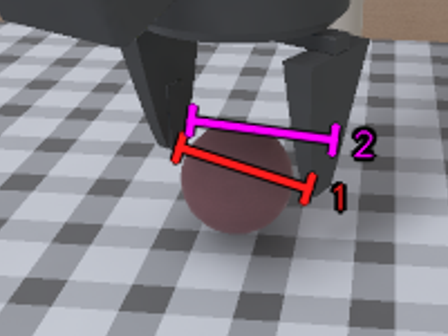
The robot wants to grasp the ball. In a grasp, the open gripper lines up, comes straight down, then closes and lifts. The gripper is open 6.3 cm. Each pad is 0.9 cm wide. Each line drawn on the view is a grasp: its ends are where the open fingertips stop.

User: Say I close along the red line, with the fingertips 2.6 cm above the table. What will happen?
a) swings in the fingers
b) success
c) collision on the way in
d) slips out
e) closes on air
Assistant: b
